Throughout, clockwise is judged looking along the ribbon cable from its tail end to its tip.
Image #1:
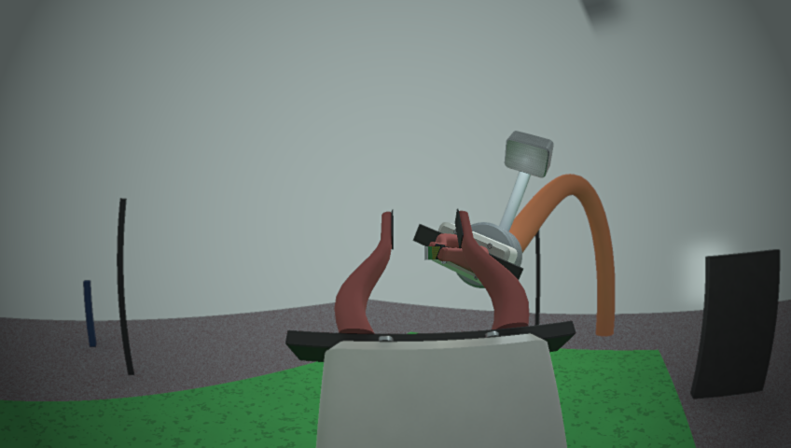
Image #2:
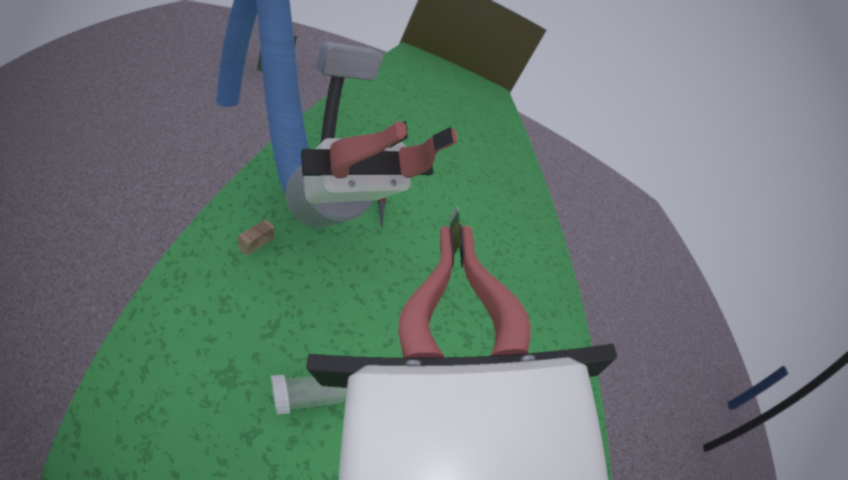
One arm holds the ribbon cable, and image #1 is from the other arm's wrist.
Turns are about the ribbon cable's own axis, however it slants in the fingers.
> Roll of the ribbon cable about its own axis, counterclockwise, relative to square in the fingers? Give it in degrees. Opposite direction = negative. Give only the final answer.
-24
